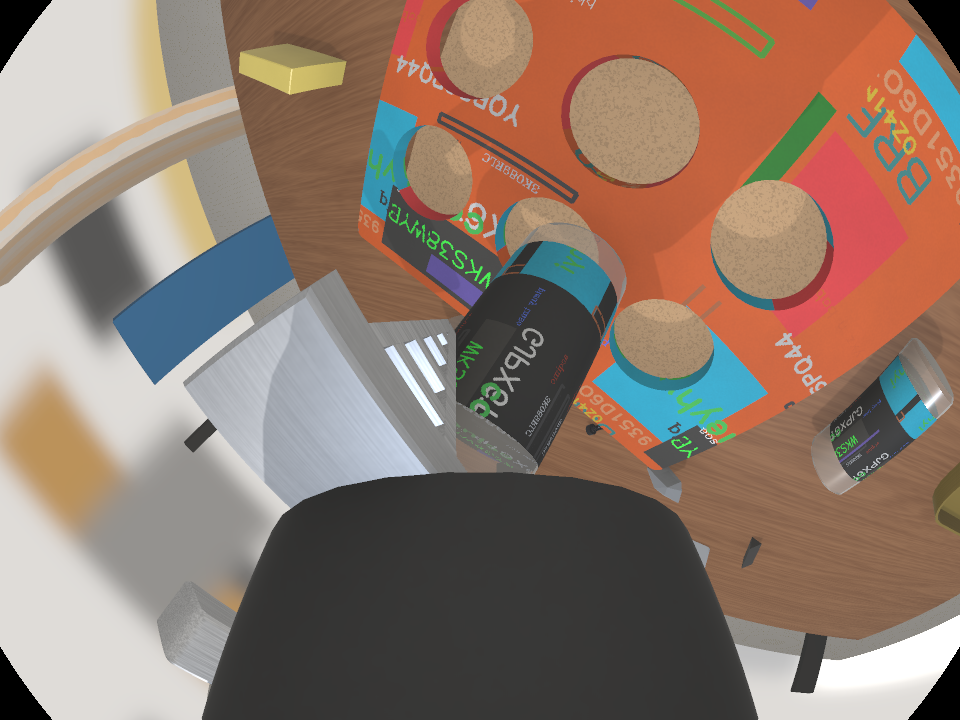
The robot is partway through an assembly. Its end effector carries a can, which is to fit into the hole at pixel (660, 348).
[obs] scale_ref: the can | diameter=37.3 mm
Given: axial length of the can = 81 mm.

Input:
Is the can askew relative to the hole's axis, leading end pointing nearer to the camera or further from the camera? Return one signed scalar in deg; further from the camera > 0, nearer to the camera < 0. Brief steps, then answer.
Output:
If it were straight, the can would be seen about 31° from end-on
It's seen about 46° from end-on
Its tail end leans 46 - 31 = 15° further from the camera, so its leading end points nearer to the camera
Final answer: -15
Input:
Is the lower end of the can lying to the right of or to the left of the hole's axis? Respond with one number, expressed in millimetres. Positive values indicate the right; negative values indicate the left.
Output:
-40.2
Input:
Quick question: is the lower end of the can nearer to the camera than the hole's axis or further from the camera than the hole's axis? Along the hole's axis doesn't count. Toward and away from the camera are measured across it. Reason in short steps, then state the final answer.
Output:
Leading end at (575, 266), hole at (660, 348)
Gap along the axis ≈ 7.1 mm
Pushed straight in, it lands at (581, 258)
Its miss has a component of 45.8 px nearer to the camera
Scale that way ≈ 2.32 px/mm
Offset = 45.8 / 2.32 = 19.7 mm
Final answer: Nearer
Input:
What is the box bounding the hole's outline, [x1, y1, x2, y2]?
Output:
[609, 299, 713, 390]
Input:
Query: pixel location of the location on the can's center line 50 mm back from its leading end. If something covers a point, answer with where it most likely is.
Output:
(502, 385)
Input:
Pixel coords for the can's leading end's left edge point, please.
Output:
(531, 248)
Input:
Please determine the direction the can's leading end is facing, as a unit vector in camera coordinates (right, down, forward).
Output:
[0.52, -0.76, 0.39]
